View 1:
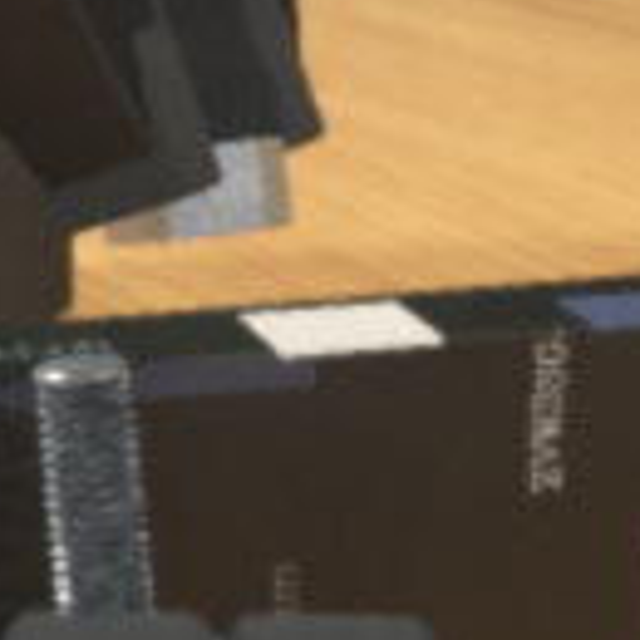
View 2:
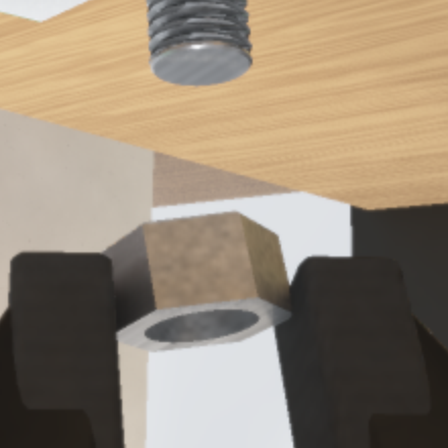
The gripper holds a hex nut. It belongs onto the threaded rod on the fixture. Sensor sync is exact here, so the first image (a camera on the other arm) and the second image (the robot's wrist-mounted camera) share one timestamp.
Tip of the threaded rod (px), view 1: [81, 364]
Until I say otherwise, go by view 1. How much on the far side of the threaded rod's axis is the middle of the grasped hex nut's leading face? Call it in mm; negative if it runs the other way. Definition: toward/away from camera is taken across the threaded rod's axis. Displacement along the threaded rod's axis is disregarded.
-4.8
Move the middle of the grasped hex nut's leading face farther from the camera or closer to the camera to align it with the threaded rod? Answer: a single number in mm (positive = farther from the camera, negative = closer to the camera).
4.8
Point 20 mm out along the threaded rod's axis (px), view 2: [221, 337]
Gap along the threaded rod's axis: 10.4 mm
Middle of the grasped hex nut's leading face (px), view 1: [199, 235]
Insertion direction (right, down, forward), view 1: [0.11, 0.99, 0.09]
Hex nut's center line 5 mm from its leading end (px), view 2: [197, 303]
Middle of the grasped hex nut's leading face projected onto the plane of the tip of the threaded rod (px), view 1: [212, 367]
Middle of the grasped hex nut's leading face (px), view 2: [185, 242]
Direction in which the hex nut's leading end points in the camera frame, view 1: [0.12, 0.99, -0.04]
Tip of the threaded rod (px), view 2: [201, 67]
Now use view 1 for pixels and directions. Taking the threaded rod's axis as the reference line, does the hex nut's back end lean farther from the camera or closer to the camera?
Farther
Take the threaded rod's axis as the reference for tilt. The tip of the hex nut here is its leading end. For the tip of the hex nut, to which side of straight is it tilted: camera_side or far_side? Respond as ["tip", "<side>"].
["tip", "camera_side"]
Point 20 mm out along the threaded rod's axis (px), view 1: [55, 118]
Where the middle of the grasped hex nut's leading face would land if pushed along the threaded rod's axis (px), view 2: [178, 120]
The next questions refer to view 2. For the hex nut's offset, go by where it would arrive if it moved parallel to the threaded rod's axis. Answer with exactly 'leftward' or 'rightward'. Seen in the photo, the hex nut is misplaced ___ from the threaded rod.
leftward
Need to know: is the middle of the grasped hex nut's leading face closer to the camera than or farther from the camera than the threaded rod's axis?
Farther
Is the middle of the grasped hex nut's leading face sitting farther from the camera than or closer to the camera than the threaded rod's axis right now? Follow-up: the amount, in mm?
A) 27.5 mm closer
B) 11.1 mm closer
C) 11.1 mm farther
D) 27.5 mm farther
C
